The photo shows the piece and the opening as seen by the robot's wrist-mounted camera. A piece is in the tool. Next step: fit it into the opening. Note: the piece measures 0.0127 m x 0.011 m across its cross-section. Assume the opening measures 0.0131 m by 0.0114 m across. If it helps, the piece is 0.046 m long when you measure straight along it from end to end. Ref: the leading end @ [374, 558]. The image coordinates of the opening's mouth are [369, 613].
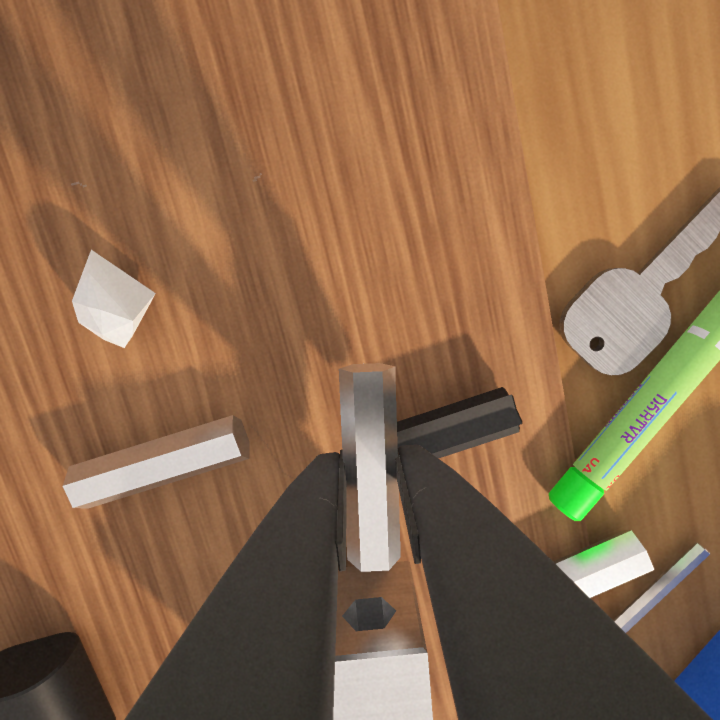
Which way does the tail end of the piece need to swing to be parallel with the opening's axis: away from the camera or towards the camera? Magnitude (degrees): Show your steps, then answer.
Leading end at [374, 558]
30 mm back along its center line: [369, 436]
If it were straight, that would be at [362, 438]
The difference has a component of 1.9 px away from the camera
At about 1.51 px/mm, that's 1.9 / 1.51 = 1.3 mm
Its tail end leans asin(1.3 / 30) = 2° that way, so its leading end points towards the camera
So: 2° towards
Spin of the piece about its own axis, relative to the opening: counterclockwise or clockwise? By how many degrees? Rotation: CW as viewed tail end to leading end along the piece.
0°
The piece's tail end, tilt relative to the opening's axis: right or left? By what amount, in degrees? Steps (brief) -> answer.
Leading end at [374, 558]
30 mm back along its center line: [369, 436]
If it were straight, that would be at [362, 438]
The difference has a component of 7.7 px right
At about 4.4 px/mm, that's 7.7 / 4.4 = 1.8 mm
Its tail end leans asin(1.8 / 30) = 3° that way, so its leading end points left
So: 3° right
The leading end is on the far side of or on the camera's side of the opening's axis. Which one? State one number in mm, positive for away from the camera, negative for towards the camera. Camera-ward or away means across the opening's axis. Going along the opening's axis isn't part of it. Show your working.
Leading end at [374, 558], opening at [369, 613]
Gap along the axis ≈ 13.2 mm
Pushed straight in, it lands at [378, 607]
Its miss has a component of 4.8 px away from the camera
Scale that way ≈ 2.76 px/mm
Offset = 4.8 / 2.76 = 1.7 mm
So: 1.7
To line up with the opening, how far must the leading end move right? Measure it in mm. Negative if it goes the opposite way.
-2.5
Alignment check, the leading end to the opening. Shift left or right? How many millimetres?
2.5 mm left
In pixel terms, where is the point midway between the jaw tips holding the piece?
[369, 457]
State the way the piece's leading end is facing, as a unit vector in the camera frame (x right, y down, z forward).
[0.04, 0.99, 0.16]
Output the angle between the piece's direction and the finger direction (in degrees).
92
